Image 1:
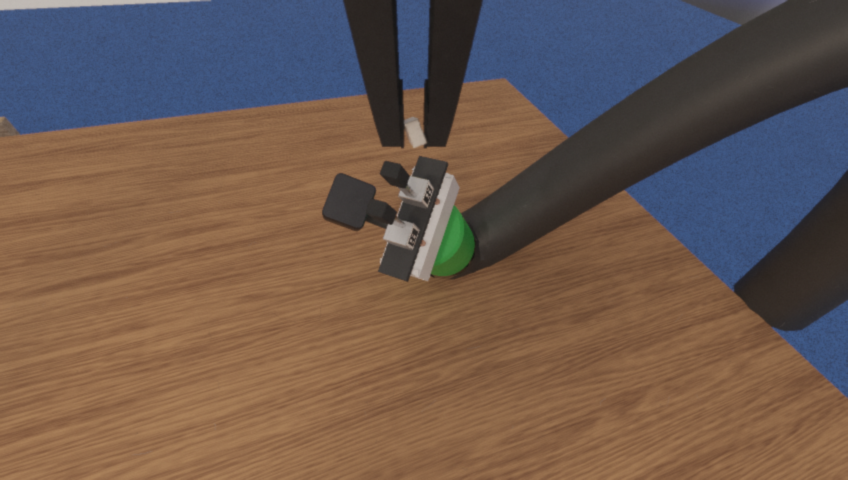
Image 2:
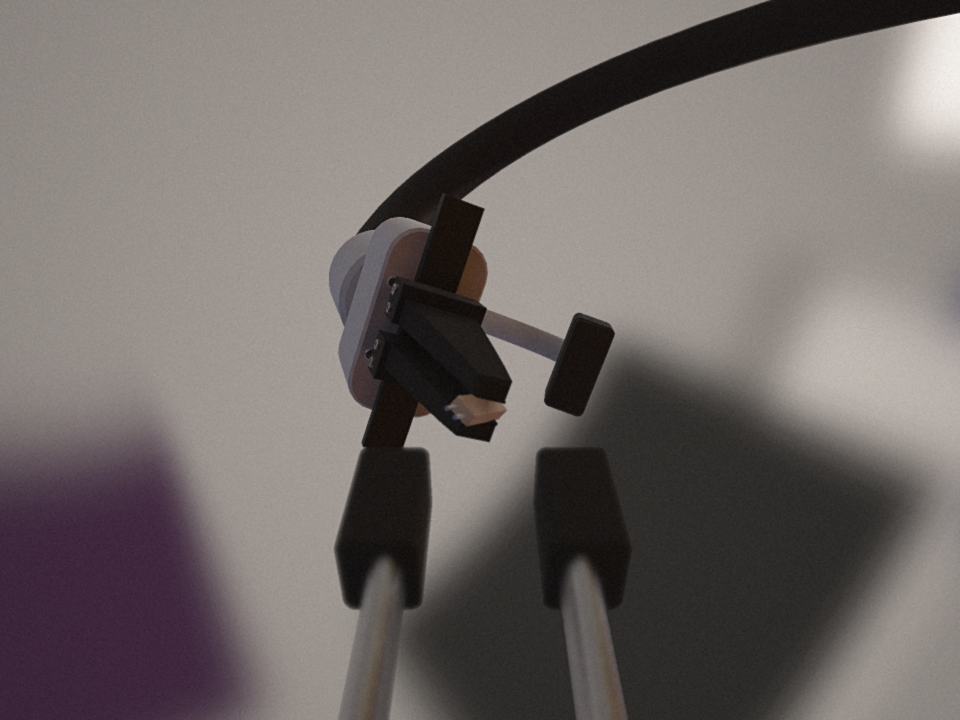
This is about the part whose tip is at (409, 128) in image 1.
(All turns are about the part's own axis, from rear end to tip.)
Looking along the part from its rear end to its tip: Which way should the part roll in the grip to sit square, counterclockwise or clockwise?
clockwise
